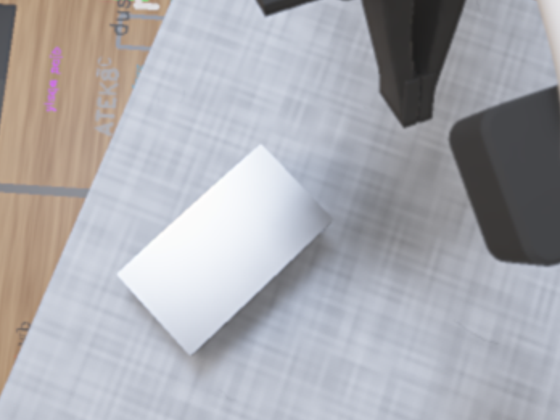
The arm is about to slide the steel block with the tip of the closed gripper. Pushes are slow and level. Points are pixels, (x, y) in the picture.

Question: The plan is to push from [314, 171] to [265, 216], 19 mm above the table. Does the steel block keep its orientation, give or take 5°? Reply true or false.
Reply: true
